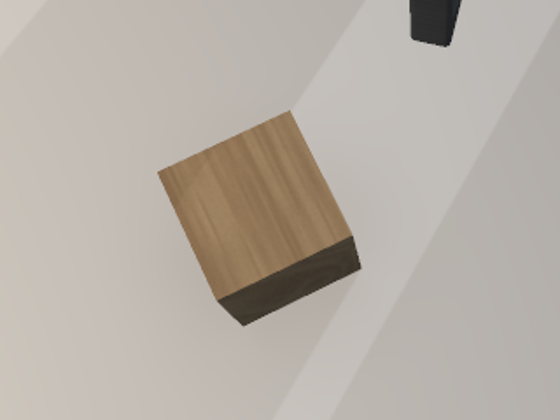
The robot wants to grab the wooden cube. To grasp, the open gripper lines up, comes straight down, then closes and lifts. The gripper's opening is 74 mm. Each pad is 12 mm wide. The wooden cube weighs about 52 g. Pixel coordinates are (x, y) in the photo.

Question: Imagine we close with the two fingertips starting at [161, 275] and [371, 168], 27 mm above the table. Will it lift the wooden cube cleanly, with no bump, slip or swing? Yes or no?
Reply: Yes
